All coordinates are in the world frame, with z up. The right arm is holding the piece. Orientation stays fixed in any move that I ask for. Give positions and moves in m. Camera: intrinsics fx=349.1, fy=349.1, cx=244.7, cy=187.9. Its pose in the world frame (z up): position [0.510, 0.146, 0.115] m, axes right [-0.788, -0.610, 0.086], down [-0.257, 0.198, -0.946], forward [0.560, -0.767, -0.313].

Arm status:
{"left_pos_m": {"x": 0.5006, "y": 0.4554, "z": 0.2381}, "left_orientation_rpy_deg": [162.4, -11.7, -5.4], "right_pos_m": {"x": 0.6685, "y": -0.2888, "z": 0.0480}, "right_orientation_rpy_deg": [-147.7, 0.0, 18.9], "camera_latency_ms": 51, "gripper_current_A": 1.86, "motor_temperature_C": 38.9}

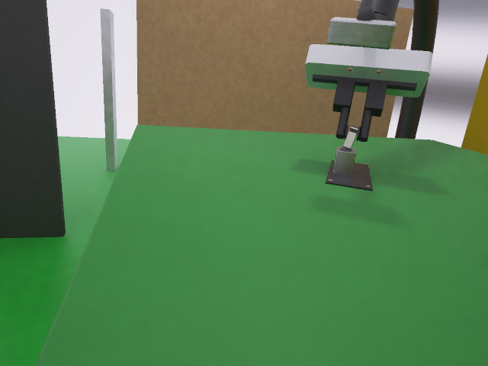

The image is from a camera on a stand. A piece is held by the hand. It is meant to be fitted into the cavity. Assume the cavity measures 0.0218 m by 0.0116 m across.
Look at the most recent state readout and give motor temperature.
38.9 C
